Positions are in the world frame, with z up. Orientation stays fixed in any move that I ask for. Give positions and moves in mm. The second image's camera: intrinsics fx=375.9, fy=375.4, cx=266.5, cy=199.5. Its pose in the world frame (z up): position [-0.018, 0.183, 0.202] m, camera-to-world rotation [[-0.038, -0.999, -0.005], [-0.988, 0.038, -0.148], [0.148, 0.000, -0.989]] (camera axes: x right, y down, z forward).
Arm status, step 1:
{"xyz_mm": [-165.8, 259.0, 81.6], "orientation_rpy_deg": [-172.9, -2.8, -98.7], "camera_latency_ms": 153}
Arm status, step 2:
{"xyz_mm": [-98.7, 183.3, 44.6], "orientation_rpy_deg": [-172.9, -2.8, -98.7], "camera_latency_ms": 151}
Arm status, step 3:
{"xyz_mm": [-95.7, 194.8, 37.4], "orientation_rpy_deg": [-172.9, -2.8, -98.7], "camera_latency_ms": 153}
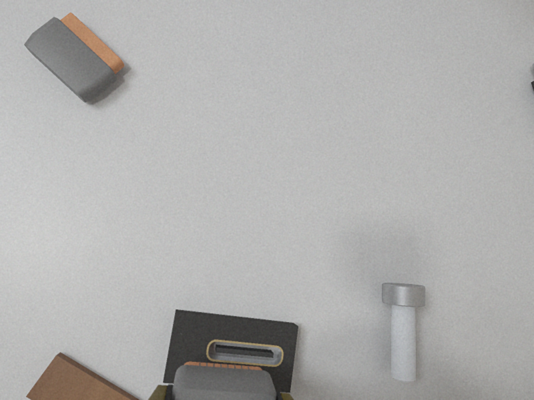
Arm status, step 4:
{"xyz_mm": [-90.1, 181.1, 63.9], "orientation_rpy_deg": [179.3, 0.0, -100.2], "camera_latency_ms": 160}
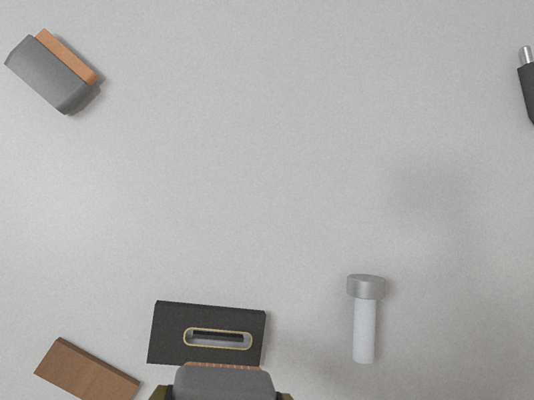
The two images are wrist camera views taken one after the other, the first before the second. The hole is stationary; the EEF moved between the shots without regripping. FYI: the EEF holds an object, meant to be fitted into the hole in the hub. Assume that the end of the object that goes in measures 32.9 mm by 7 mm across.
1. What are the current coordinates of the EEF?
[-90.1, 181.1, 63.9]

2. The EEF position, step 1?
[-165.8, 259.0, 81.6]

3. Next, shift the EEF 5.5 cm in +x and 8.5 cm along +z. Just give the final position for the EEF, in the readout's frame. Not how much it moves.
[-35.1, 181.1, 148.9]

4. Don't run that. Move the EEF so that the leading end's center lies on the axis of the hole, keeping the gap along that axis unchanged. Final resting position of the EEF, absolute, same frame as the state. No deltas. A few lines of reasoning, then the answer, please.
Now at [-90.1, 181.1, 63.9]
Move by [-0.2, 1.2, 0.0]
x: -90.1 - 0.2 = -90.3
y: 181.1 + 1.2 = 182.3
z: 63.9 + 0.0 = 63.9
Final answer: [-90.3, 182.3, 63.9]

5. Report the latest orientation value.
[179.3, 0.0, -100.2]
